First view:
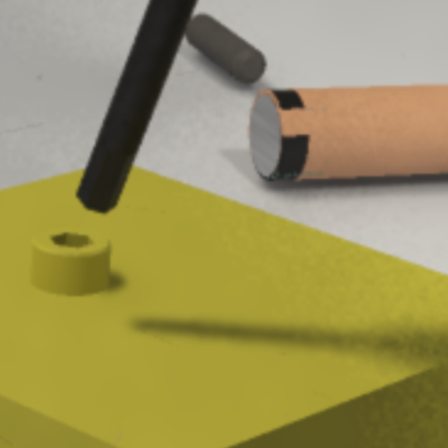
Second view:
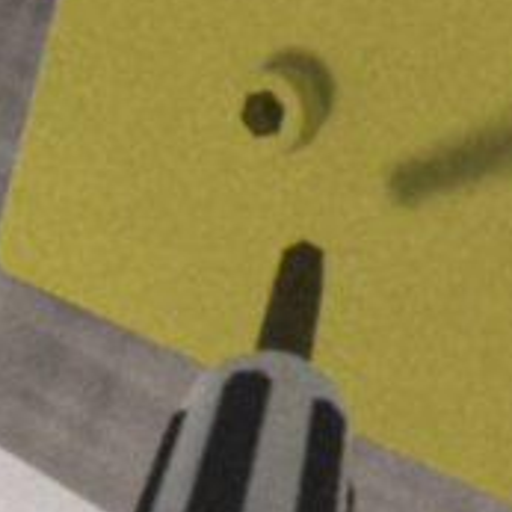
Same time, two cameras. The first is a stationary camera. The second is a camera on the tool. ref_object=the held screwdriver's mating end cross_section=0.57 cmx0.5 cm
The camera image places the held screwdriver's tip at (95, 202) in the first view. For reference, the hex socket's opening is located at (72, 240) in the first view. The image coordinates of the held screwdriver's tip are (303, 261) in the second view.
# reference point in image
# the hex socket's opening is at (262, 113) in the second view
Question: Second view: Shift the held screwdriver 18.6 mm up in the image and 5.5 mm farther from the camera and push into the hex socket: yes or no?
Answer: No. Swing the held screwdriver's back end 12° up in the image and 17° farther from the camera, pivoting on its leading end. Twist it 16° clockwise, as seen from its back end. Then make that move, and slide it straight in.

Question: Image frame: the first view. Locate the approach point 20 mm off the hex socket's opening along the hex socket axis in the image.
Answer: (79, 104)

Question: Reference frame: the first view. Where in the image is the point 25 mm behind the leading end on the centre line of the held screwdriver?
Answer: (155, 47)

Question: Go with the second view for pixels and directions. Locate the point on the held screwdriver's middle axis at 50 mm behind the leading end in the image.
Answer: (269, 416)

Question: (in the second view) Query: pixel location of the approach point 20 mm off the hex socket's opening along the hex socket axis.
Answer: (189, 127)

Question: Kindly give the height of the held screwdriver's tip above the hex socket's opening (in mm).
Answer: 12.2 mm

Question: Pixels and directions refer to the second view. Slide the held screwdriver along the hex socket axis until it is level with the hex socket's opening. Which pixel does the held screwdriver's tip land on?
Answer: (342, 245)

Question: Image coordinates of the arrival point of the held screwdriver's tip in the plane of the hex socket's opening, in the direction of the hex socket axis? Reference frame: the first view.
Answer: (89, 288)

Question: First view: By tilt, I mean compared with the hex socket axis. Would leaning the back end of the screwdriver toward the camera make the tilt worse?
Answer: Yes

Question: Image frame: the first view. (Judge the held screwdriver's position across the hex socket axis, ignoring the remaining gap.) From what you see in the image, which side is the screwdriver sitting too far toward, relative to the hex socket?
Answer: The right

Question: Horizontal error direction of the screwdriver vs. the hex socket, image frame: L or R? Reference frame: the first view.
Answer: R
